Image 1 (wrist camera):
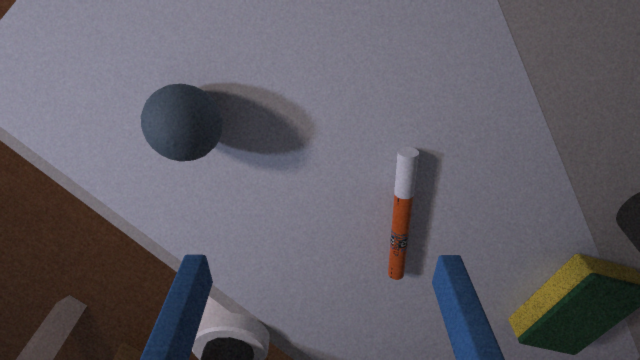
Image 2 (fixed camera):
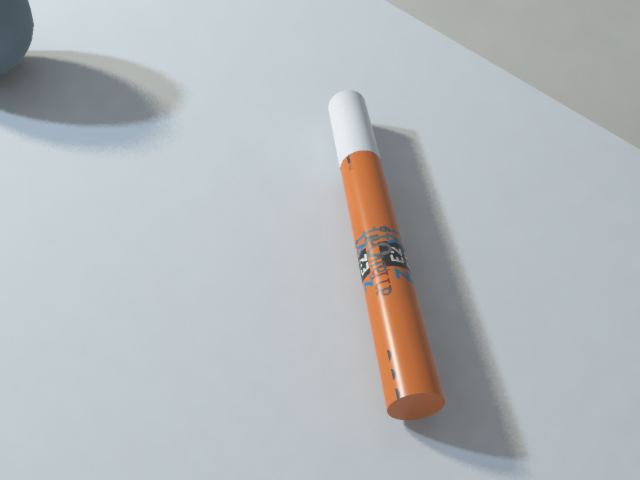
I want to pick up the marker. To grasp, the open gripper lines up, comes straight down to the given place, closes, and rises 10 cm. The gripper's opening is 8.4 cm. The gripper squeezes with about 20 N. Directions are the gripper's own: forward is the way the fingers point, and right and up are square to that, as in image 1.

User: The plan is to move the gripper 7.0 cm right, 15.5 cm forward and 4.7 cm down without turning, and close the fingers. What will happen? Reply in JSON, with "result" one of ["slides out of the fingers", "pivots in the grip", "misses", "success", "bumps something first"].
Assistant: {"result": "success"}
